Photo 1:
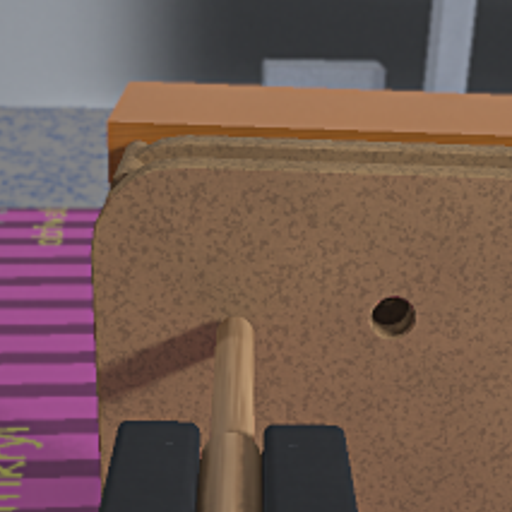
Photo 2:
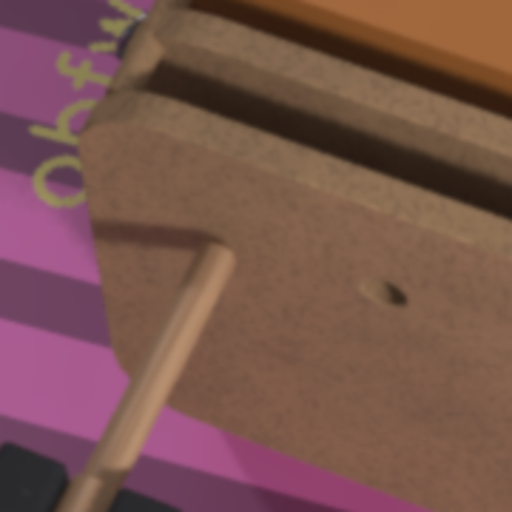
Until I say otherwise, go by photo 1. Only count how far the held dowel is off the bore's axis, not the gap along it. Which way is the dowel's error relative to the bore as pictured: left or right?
Left
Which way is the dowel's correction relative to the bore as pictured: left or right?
Right
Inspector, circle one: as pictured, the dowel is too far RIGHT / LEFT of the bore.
Left
